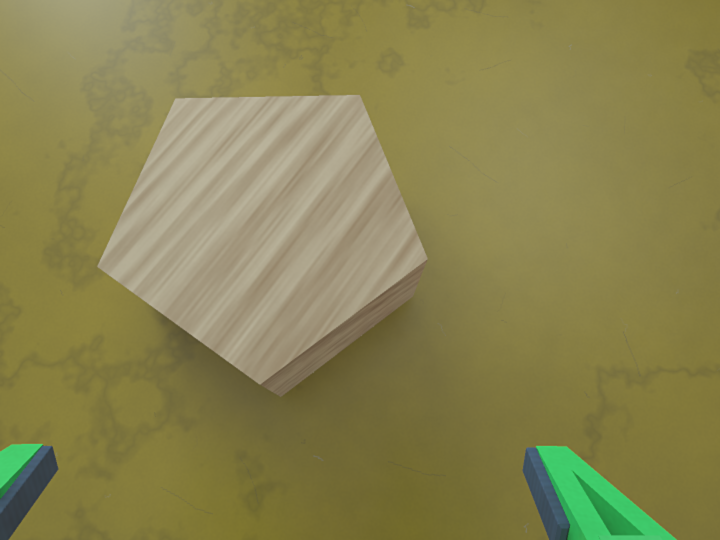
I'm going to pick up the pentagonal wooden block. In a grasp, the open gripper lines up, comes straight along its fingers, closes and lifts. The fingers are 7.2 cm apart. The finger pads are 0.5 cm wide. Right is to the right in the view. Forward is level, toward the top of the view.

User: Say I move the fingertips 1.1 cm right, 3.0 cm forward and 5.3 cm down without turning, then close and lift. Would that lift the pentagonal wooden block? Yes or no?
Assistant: No

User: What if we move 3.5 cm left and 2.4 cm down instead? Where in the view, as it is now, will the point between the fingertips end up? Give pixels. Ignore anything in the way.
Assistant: (125, 453)

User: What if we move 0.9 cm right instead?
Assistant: (352, 457)

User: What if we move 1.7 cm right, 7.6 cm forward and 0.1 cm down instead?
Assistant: (392, 55)
